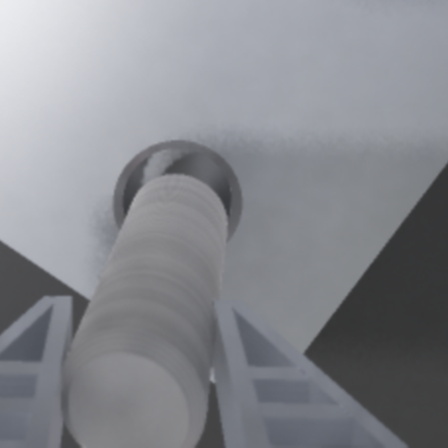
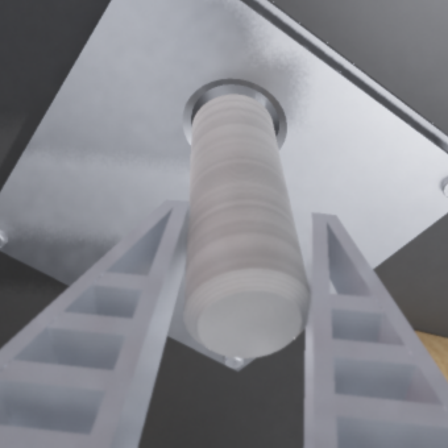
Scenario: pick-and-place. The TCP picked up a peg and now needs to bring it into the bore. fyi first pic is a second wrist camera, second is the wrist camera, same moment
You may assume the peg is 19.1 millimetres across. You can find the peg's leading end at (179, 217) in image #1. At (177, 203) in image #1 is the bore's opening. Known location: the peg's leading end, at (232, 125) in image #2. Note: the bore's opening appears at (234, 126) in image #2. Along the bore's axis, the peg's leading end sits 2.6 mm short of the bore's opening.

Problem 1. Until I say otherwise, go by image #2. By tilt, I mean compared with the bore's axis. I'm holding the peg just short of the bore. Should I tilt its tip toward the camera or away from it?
Toward the camera.
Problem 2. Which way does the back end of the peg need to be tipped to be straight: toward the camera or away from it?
The back end needs to be tipped away from the camera.
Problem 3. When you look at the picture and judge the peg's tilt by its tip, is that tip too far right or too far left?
The tip is too far left.
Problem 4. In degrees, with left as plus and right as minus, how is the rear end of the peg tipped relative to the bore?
-10°
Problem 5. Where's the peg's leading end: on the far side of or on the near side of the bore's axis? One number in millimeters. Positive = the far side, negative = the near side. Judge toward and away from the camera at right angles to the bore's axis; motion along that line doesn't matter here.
-1.7
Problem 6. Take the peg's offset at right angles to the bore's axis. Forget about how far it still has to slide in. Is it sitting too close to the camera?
Yes
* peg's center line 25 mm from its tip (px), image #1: (161, 283)
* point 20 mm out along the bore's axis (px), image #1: (184, 250)
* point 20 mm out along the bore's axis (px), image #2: (222, 175)
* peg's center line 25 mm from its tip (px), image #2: (238, 191)
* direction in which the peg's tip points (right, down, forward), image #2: [-0.10, -0.52, 0.85]
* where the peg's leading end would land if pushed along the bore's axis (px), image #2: (233, 120)
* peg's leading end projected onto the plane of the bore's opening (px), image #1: (178, 212)
